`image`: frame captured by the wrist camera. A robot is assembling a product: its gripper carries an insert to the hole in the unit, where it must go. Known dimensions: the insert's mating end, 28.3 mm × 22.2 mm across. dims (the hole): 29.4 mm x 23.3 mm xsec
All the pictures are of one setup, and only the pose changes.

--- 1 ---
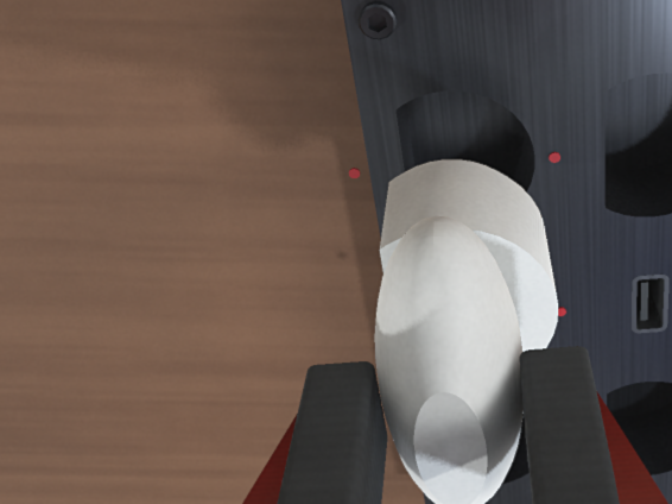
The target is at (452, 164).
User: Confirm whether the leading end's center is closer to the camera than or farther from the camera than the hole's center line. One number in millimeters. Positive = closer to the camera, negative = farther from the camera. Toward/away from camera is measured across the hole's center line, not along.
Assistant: 0
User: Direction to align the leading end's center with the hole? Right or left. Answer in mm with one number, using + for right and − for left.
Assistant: 0
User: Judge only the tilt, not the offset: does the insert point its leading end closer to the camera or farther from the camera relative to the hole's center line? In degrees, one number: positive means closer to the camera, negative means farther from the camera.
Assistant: 0.0

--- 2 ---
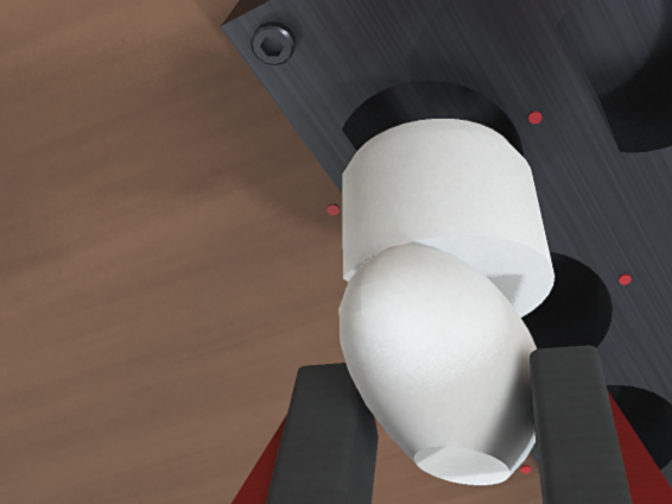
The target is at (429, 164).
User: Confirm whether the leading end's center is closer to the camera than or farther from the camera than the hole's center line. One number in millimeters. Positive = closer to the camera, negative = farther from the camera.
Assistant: 3
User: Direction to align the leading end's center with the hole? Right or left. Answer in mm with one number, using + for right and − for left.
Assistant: -1
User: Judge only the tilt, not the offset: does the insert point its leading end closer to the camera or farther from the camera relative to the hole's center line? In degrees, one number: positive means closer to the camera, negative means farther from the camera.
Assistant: 20.6

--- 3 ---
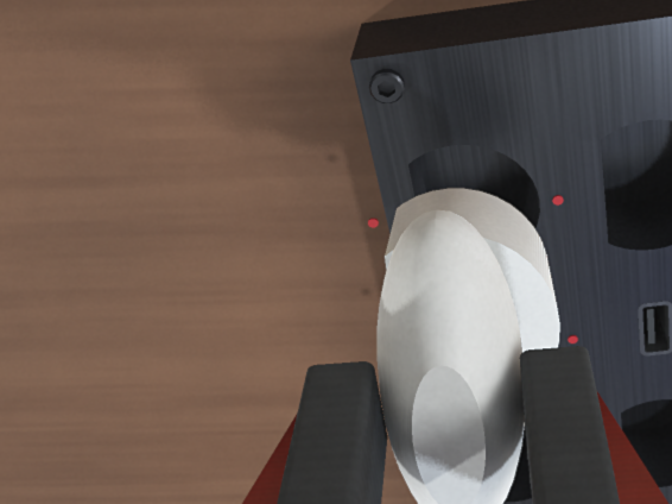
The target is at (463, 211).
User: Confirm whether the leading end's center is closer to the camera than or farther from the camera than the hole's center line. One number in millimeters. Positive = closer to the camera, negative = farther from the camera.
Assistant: 7
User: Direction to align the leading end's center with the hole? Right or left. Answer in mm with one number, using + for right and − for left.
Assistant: 1
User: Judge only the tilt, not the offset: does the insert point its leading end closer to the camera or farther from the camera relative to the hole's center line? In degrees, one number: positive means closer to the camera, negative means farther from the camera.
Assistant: -12.1

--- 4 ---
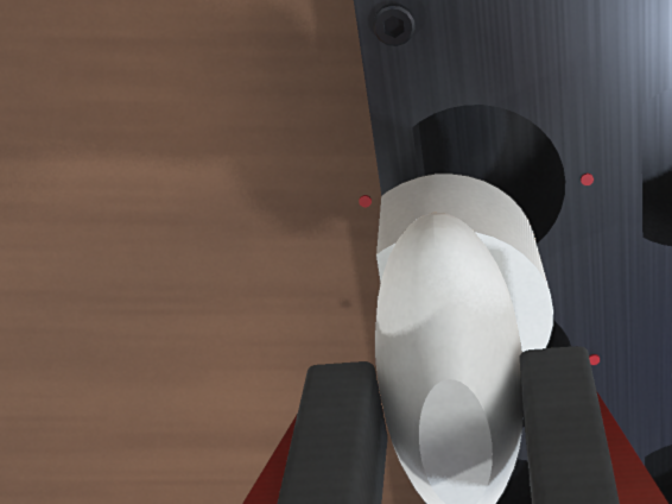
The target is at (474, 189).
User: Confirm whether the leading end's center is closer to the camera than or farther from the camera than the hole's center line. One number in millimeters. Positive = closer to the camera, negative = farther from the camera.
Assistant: -7
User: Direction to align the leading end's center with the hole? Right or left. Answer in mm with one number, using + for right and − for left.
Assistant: 6
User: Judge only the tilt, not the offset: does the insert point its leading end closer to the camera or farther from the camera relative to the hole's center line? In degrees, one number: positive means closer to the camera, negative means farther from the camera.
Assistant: 0.0

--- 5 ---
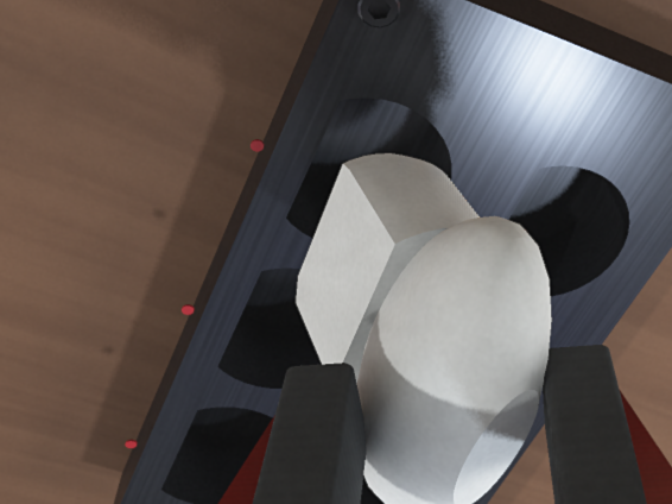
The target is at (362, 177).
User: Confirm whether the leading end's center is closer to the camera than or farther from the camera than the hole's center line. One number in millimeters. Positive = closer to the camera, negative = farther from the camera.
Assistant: 0
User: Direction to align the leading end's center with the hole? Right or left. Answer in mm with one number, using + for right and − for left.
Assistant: 0
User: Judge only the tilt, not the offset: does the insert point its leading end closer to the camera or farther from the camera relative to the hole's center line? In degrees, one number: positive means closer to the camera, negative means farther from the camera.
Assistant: 4.7

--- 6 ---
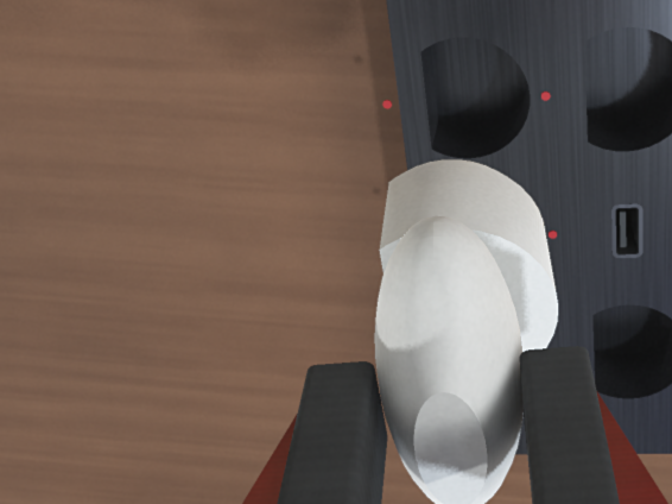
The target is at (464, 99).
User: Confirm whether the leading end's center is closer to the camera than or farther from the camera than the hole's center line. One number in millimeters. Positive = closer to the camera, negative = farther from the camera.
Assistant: 1
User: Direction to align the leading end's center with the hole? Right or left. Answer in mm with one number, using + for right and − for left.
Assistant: -1
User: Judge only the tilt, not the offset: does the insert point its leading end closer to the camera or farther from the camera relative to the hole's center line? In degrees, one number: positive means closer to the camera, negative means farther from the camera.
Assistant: 4.0

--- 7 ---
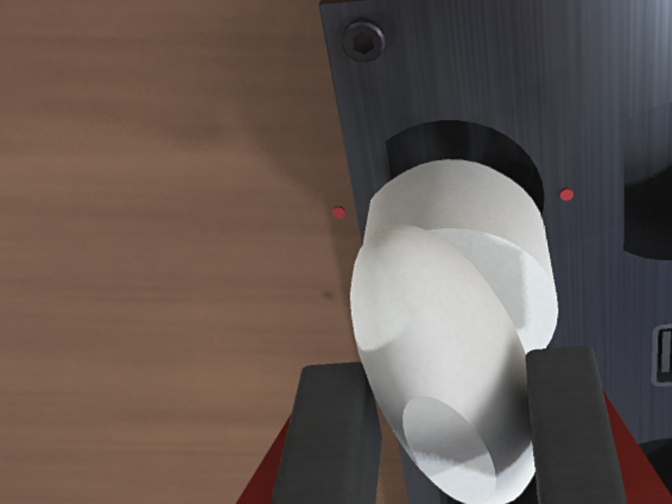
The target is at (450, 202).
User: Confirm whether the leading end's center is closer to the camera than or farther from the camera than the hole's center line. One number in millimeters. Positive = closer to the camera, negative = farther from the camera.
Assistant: -3
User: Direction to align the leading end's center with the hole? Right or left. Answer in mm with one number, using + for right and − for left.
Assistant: 0
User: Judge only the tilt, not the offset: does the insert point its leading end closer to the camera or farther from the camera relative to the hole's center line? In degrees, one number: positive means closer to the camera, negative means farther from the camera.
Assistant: 0.0

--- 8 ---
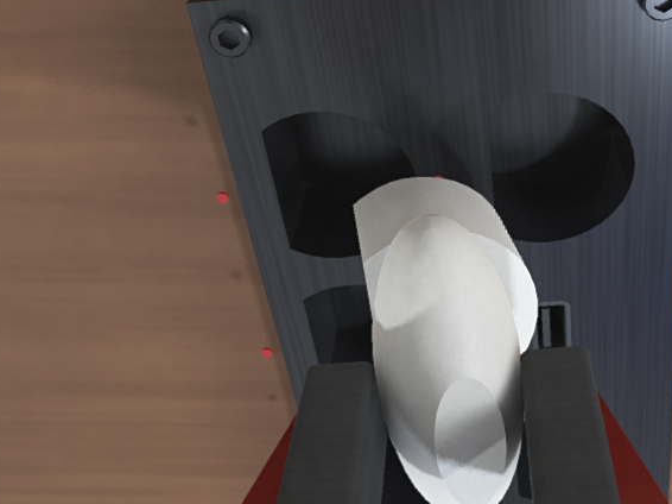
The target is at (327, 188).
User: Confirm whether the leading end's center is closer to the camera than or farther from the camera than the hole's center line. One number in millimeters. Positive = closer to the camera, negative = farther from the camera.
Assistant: -2
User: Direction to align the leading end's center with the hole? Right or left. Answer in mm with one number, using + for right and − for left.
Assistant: -15
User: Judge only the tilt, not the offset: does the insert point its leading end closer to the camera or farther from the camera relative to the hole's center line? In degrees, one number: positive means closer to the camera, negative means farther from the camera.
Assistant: -10.2
